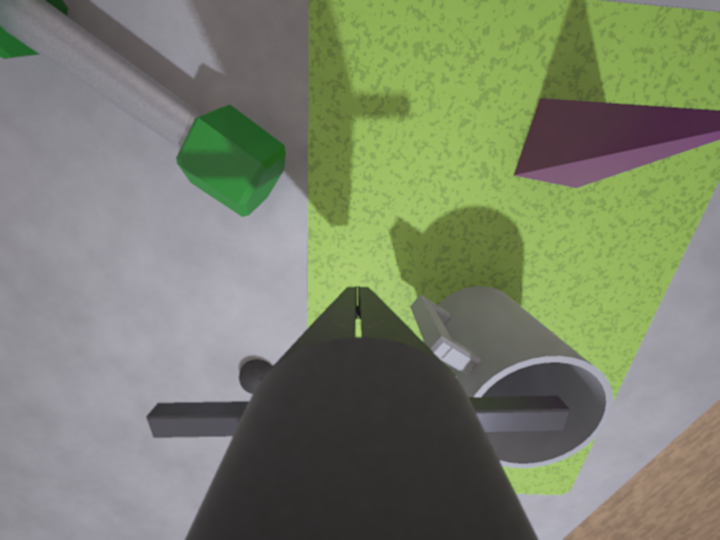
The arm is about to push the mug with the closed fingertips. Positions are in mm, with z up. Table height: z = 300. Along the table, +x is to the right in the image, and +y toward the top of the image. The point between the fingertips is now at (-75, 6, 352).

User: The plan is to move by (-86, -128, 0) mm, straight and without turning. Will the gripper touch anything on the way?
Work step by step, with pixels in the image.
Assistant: Path of the gripper's tip: (357, 294) to (243, 452)
Height above the table: 52 mm to 52 mm
Nothing is in the way.
Answer: No
